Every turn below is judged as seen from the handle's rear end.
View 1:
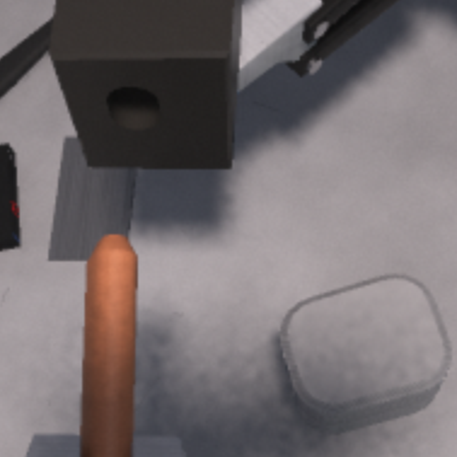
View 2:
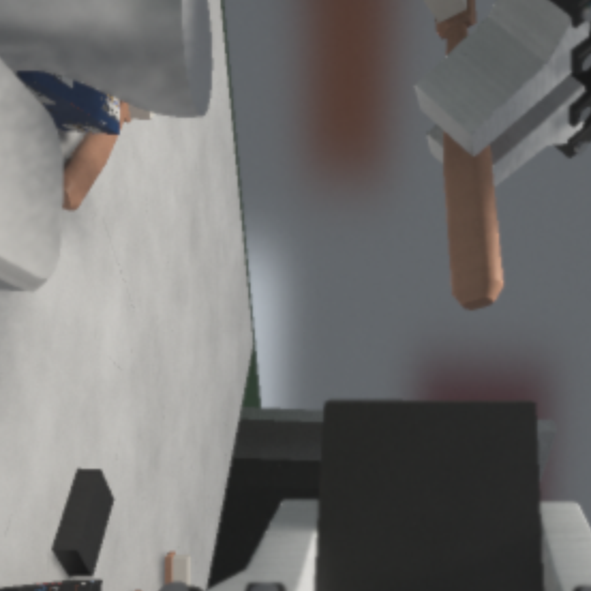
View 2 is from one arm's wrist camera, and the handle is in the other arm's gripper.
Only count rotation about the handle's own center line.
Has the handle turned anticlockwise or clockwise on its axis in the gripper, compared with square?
clockwise

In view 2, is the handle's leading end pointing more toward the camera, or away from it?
toward
